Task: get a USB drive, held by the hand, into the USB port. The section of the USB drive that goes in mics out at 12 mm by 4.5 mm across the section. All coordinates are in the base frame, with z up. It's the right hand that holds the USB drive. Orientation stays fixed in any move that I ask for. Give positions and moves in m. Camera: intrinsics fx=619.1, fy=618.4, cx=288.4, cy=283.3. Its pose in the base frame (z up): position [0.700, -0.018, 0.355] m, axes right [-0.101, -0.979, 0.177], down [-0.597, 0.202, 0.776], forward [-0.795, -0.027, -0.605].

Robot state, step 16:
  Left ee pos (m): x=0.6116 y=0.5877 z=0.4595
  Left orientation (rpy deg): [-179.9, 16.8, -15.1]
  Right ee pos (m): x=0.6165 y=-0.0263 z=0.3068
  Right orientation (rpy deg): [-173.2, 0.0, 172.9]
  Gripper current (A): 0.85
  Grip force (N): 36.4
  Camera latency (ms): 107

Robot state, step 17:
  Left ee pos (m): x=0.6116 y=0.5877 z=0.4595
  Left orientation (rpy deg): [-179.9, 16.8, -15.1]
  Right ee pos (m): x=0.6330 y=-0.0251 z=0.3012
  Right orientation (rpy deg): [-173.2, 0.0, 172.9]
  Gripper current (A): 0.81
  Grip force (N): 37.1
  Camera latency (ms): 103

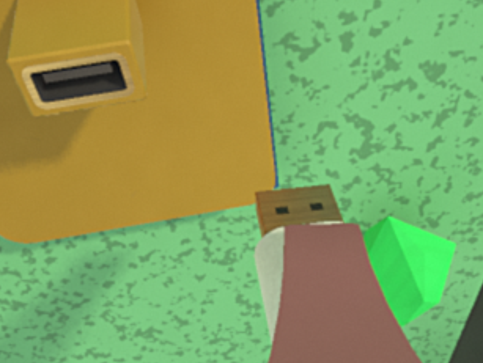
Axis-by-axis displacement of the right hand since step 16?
x=0.0165 y=0.0012 z=-0.0056
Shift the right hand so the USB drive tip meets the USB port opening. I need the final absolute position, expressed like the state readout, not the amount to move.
x=0.6530 y=0.0021 z=0.2895
